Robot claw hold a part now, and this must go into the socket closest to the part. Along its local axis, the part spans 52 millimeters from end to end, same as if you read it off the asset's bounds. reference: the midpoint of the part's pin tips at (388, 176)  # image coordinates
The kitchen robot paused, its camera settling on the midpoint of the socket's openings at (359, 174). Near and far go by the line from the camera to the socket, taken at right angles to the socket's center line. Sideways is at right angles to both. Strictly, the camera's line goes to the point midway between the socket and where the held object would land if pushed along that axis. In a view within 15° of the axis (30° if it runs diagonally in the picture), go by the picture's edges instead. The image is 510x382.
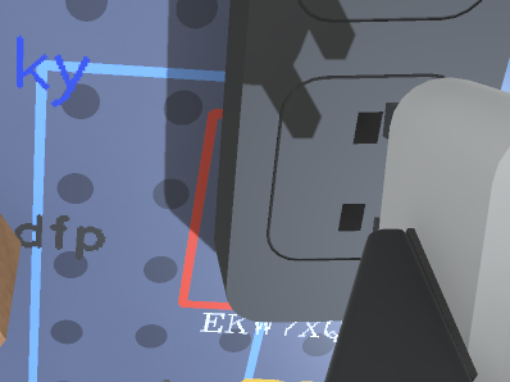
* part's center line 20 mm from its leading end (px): (436, 211)
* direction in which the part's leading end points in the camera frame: [0.00, -0.26, 0.97]
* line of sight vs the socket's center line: 36.5 deg
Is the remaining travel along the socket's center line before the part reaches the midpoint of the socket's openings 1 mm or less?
no
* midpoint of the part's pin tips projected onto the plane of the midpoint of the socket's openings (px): (363, 139)
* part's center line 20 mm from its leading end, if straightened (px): (430, 240)
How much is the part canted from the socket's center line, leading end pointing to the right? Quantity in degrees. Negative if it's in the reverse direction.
-8.8
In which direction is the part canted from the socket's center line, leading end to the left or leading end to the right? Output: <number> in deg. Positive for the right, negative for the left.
-8.8
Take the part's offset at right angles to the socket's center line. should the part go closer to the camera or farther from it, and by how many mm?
farther from the camera, 7.3 mm
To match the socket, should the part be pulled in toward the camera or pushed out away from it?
Pushed out
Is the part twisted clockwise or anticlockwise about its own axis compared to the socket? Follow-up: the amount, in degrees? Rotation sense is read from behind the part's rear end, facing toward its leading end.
clockwise, 1.4 deg
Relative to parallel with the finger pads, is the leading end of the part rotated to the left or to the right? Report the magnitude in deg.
0.0 deg
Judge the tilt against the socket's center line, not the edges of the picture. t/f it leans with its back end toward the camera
true
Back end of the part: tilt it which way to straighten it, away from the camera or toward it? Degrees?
Away from the camera, 12.2°
